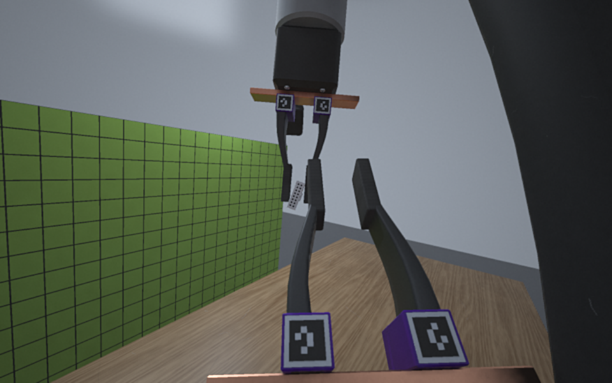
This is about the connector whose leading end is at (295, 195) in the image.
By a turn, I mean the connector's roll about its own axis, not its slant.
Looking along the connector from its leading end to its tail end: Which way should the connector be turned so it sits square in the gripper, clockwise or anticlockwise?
anticlockwise
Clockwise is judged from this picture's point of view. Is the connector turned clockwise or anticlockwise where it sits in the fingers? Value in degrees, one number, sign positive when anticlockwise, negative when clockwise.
-17
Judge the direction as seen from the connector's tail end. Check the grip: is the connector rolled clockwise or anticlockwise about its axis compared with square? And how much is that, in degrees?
anticlockwise, 17°
